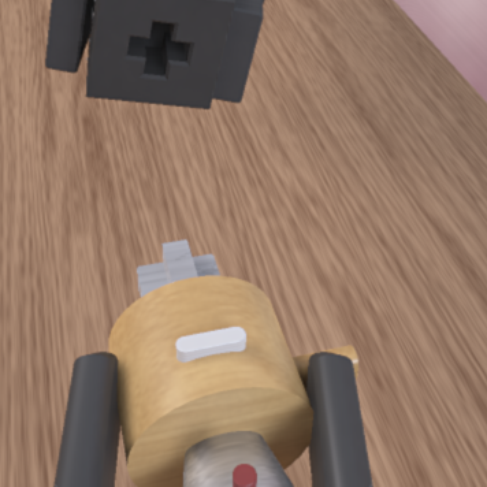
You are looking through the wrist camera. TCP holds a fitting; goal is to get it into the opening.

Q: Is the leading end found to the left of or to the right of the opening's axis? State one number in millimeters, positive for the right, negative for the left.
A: -1.0
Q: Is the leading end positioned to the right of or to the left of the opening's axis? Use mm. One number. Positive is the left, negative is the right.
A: 1.0
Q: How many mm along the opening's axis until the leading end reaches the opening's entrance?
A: 52.9 mm
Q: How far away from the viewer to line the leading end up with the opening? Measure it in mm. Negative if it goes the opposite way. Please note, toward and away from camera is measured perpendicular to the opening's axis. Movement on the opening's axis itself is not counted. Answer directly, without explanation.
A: -5.0
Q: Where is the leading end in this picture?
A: x=175, y=268
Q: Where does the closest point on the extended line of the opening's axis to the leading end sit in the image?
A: x=179, y=242
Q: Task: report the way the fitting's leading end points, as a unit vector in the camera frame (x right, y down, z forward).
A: [-0.23, -0.53, 0.82]
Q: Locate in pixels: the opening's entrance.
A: x=158, y=50
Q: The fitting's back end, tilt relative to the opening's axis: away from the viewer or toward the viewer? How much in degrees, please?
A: toward, 1°
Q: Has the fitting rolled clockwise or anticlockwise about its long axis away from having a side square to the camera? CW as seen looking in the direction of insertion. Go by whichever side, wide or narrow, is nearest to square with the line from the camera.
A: clockwise
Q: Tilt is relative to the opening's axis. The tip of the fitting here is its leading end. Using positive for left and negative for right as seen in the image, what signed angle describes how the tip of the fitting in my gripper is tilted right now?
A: 7°
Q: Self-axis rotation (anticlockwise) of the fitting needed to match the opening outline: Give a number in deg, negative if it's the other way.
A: -11
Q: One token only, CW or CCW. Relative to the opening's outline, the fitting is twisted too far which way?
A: CCW
